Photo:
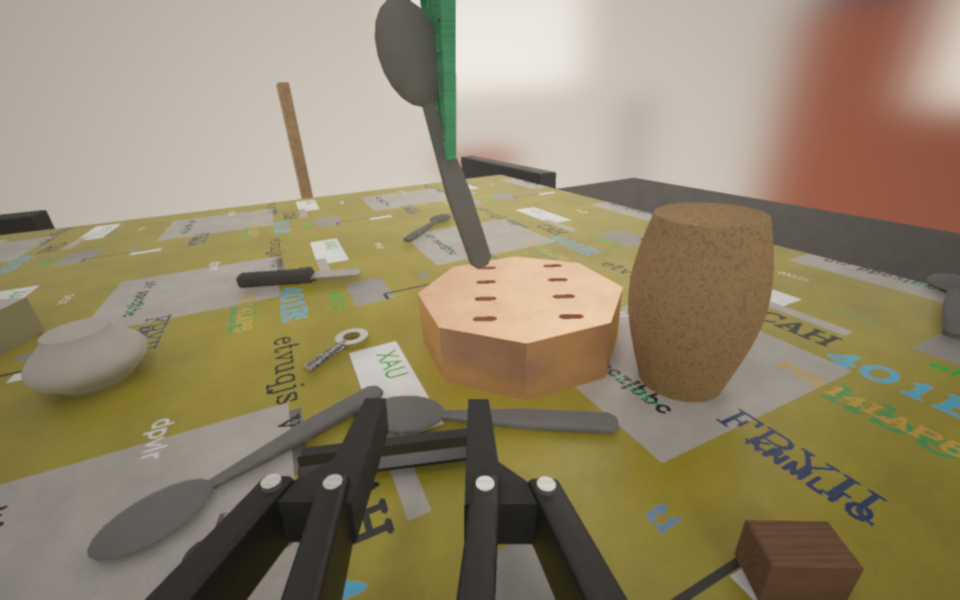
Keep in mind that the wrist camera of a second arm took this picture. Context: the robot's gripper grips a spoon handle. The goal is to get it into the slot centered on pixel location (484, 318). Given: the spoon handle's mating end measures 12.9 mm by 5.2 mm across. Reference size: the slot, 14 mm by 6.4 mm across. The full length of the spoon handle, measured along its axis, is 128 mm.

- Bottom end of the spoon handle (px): (482, 265)
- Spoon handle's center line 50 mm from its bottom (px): (453, 180)
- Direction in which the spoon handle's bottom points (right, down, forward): [0.29, 0.80, 0.52]
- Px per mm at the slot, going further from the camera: 0.8
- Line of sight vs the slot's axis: 62 deg
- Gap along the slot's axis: 28 mm
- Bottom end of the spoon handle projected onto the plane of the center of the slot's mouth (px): (484, 310)
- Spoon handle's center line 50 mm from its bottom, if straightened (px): (478, 173)
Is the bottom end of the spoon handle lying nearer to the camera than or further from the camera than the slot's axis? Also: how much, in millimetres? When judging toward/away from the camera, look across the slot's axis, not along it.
Further, 11 mm
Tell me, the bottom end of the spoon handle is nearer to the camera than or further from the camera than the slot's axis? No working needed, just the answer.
Further
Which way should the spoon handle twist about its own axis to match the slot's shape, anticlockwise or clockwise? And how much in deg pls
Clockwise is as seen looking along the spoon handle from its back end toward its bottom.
Clockwise, 20 deg
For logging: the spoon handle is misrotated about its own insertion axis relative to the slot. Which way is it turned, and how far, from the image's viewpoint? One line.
counterclockwise 20 degrees
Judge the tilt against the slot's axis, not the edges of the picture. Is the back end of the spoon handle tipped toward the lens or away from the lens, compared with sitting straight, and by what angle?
Toward the lens, 8°
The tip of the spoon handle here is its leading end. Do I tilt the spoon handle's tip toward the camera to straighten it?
Yes.
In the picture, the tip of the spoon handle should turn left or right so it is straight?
left
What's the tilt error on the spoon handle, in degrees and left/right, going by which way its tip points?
14° right
